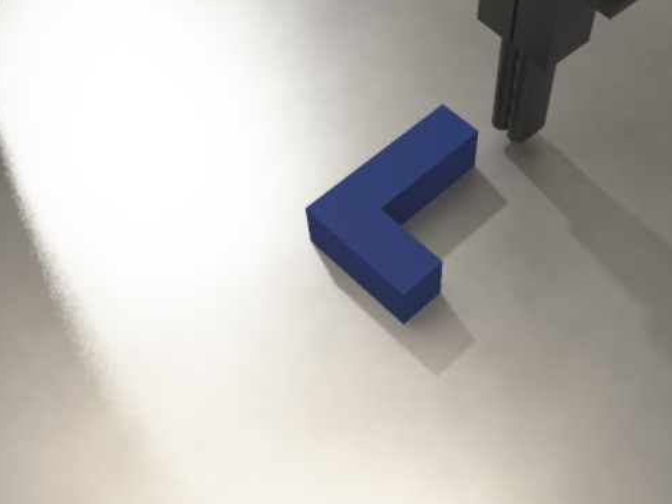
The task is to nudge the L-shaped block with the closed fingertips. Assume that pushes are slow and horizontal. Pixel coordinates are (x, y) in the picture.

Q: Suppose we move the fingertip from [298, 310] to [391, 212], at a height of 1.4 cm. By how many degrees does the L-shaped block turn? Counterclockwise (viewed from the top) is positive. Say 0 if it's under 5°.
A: 0
